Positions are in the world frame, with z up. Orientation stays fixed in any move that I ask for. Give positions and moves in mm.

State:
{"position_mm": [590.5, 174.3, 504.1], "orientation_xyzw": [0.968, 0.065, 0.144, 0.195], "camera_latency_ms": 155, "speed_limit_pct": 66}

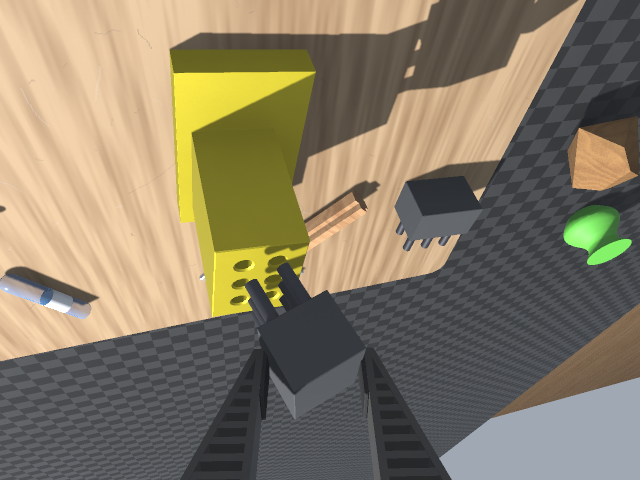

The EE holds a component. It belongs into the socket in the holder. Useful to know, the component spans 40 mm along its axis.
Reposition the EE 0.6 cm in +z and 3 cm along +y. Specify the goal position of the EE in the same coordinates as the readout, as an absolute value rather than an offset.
[590.5, 204.3, 510.1]
